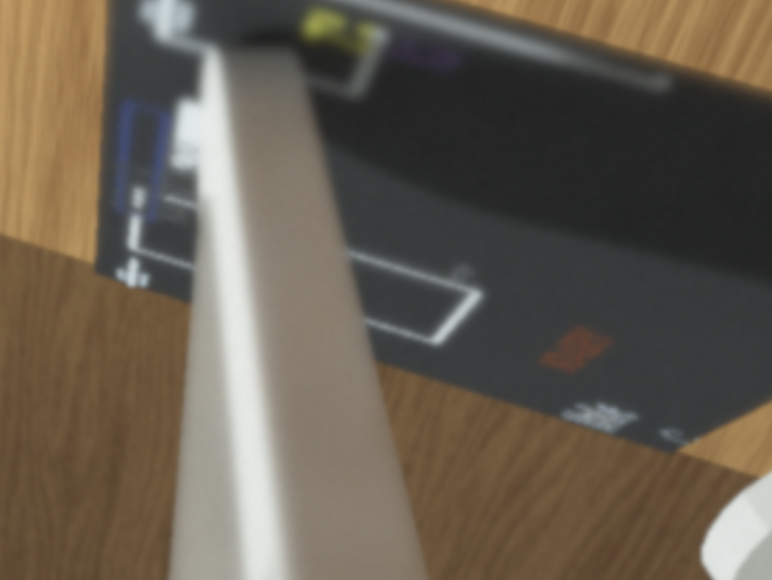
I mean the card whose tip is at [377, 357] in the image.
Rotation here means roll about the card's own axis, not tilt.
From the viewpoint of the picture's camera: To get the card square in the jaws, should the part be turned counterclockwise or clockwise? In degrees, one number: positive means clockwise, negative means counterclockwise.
-18

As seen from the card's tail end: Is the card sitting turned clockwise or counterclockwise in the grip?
clockwise

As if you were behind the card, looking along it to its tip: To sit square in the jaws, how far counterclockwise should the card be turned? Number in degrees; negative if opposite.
18
